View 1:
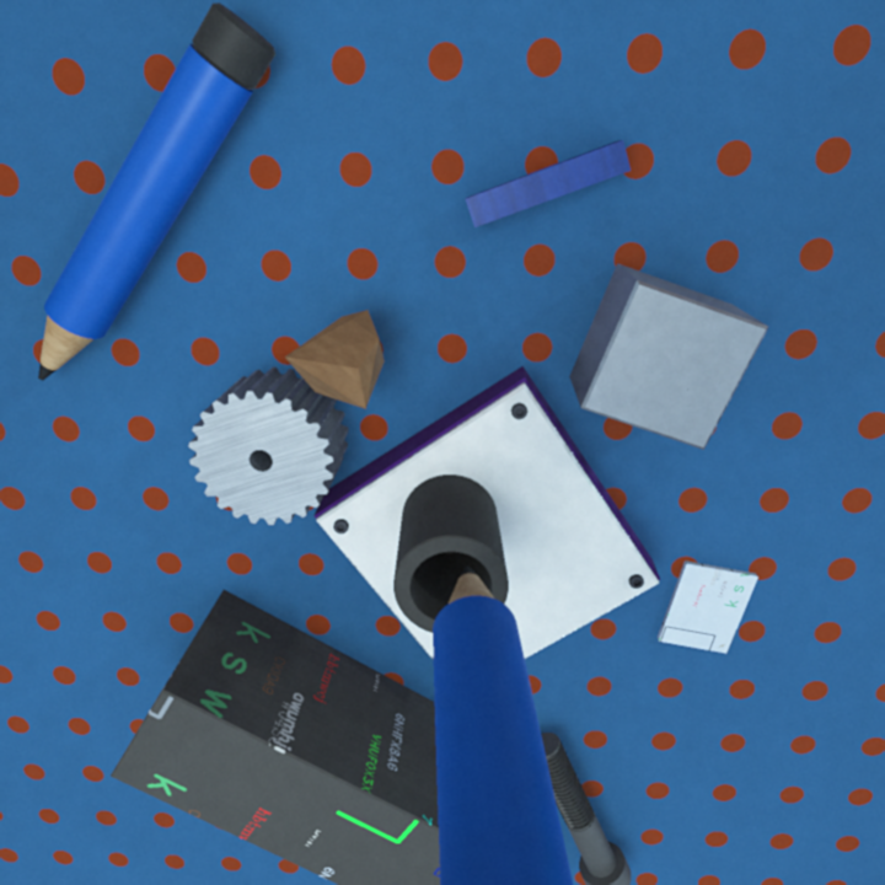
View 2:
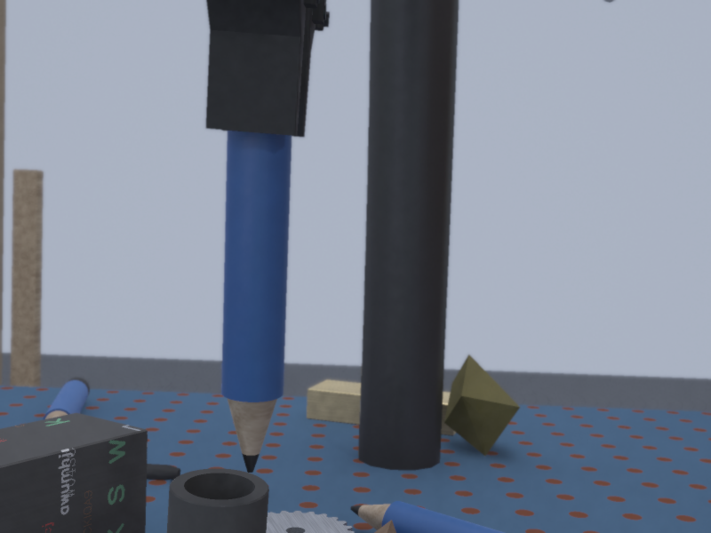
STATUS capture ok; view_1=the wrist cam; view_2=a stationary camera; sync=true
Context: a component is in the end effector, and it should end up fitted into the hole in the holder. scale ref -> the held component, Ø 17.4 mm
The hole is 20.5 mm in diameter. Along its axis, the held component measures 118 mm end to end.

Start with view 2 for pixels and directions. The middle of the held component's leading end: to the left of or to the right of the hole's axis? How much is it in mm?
Right, 8 mm
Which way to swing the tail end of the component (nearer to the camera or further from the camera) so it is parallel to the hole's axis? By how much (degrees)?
Further, 2°
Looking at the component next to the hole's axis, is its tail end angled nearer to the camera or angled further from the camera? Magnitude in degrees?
Nearer, 2°
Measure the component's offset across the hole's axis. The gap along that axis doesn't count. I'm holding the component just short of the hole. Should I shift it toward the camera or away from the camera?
I should shift it away from the camera.
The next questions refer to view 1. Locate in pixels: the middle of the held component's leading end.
[467, 569]
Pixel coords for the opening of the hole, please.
[451, 587]
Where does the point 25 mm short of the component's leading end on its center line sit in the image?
[475, 636]
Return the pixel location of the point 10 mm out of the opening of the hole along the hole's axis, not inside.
[451, 610]
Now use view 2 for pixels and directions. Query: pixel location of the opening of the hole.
[219, 485]
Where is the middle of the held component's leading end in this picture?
[250, 471]
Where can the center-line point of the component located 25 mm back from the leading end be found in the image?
[252, 387]
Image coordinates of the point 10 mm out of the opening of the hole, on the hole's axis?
[221, 452]
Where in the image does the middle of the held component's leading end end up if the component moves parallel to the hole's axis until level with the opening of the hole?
[248, 493]
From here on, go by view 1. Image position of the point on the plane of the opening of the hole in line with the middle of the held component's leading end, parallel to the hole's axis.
[466, 555]
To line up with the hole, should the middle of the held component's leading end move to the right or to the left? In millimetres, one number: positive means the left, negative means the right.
4
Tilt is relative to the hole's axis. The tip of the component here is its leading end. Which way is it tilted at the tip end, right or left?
left
